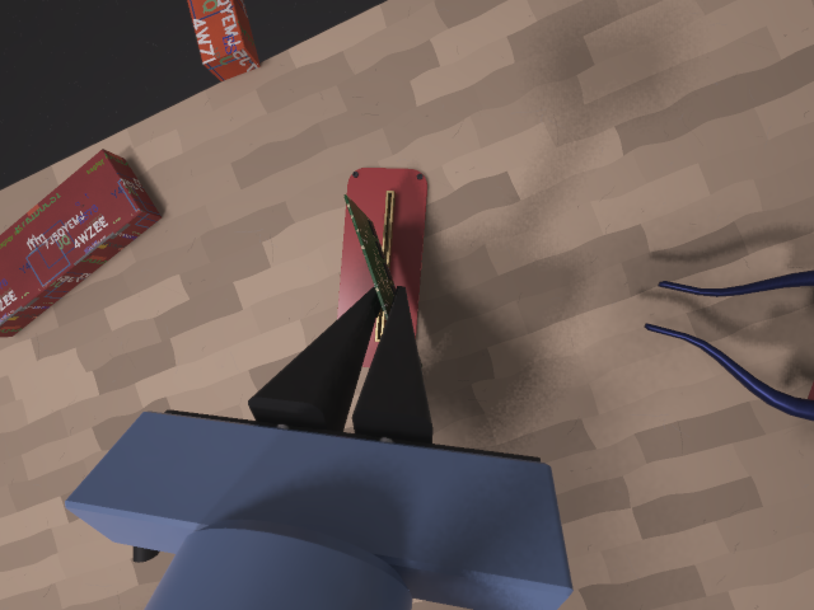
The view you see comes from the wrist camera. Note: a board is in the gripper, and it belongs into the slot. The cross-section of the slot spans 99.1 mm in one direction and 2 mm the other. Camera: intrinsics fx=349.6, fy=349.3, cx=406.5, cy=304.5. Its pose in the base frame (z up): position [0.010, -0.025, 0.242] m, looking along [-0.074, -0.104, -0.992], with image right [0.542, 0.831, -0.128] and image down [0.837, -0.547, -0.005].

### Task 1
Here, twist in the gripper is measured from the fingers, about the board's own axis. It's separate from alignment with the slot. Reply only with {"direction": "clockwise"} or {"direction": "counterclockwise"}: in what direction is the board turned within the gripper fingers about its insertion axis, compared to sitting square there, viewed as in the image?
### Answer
{"direction": "counterclockwise"}

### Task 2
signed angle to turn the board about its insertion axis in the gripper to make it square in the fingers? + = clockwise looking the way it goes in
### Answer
+23.8°

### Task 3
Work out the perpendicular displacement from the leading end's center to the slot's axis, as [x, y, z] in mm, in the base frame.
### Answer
[-21.2, 2.4, 0.0]

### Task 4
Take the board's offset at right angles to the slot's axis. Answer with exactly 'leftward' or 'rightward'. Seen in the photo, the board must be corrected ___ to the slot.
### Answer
leftward

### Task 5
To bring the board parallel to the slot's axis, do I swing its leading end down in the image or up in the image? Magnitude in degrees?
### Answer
0.0 degrees

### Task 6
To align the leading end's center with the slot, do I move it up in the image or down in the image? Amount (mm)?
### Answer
up, 19.1 mm

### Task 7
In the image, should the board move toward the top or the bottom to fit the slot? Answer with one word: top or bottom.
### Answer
top

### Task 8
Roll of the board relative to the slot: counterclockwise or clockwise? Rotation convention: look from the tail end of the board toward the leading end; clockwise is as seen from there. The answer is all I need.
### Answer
counterclockwise

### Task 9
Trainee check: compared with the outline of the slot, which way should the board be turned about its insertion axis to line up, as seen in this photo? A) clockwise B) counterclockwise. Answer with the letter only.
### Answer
A

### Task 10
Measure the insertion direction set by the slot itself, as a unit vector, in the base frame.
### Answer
[0.00, 0.00, -1.00]

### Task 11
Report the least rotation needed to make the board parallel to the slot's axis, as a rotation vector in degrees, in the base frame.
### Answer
[0, 0, 0]

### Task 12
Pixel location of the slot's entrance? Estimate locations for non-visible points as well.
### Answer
(384, 266)

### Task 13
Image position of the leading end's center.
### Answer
(396, 294)

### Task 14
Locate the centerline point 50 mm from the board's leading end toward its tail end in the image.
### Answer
(381, 290)

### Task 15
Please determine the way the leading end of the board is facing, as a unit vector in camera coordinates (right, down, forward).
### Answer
[0.13, 0.01, 0.99]

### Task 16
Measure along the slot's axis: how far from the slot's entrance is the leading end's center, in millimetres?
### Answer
Can't tell exactly when looking along the axis: roughly 0 to 22 mm. A side view would settle it.

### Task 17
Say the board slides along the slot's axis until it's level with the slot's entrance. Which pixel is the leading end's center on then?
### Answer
(398, 294)

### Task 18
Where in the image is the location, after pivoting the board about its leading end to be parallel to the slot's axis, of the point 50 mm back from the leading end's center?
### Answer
(381, 290)
